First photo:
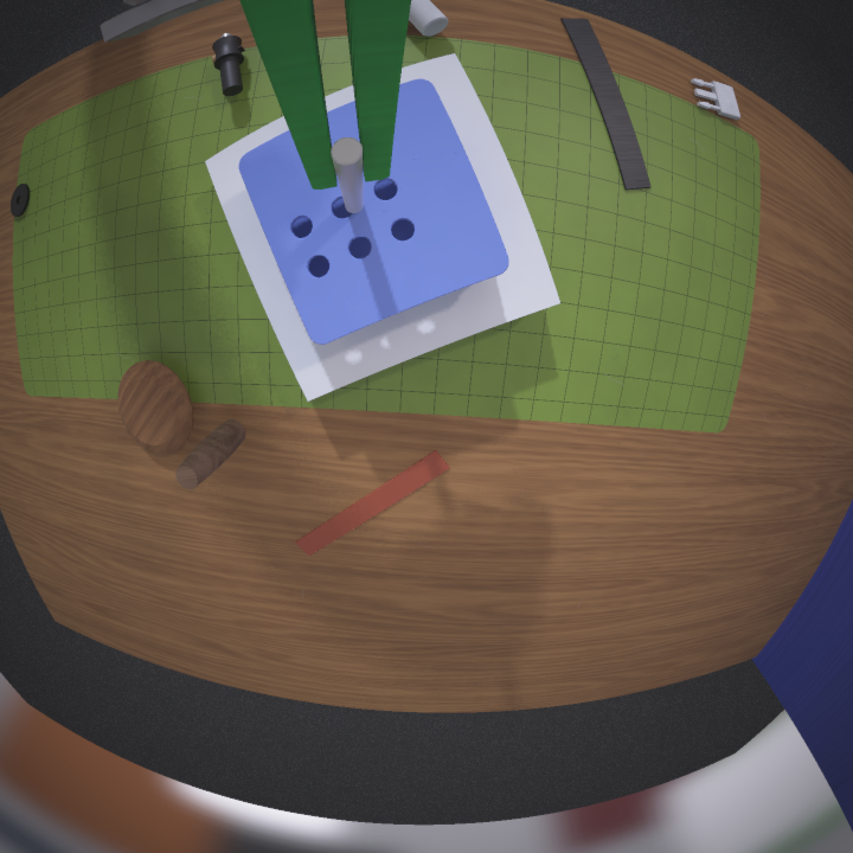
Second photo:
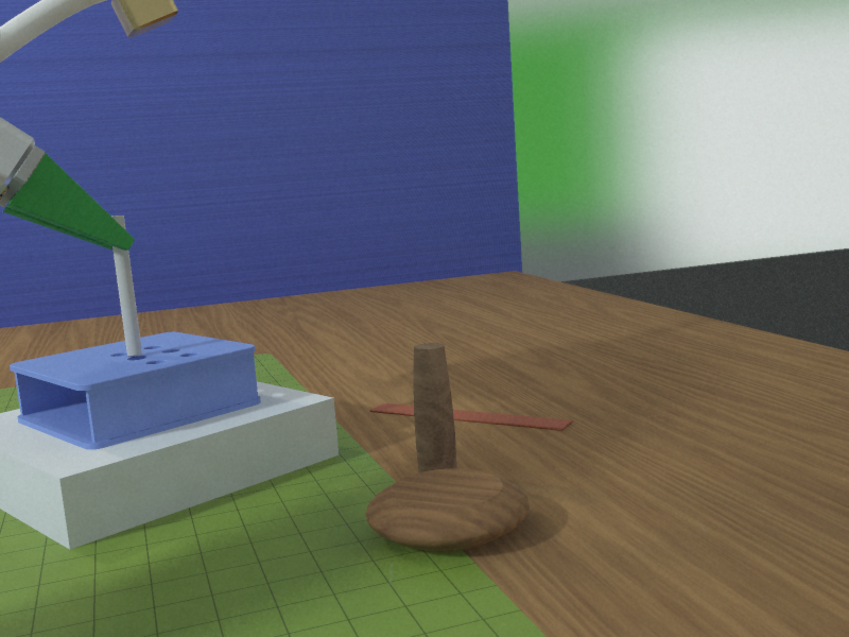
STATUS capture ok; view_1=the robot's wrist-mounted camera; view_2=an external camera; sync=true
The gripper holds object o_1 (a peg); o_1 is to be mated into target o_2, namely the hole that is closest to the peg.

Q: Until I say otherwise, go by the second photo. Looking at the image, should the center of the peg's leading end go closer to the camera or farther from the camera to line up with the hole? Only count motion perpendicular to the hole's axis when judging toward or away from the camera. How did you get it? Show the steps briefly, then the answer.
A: The second photo: tip at (135, 355), hole at (137, 358)
The first photo: tip at (354, 204), hole at (342, 207)
Let g be the gap along the axis, d the offset away from the second photo's camera, and s the offset to the right in the second photo
s ≈ -1.2 mm
In the second photo it looks 1.6 mm out along the axis: 0.98 g + 0.18 d = 1.6
In the first photo it looks -3.0 mm out along the axis: 0.26 g - 0.71 d - 0.65 s = -3.0
Solving: g = 0.6 mm, d = 5.5 mm
Final answer: closer

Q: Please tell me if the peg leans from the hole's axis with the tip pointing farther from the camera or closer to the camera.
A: closer
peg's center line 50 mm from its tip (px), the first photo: (350, 178)
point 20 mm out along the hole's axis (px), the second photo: (133, 323)
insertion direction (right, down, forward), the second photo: [0.07, 0.98, 0.17]
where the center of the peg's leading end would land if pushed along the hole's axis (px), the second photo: (135, 356)
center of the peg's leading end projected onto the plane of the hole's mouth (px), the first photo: (354, 205)

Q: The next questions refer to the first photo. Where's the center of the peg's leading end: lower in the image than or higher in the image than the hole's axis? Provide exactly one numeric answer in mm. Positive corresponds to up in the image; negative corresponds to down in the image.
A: 0.8

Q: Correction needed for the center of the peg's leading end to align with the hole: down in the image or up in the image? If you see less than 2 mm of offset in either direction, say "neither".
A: neither
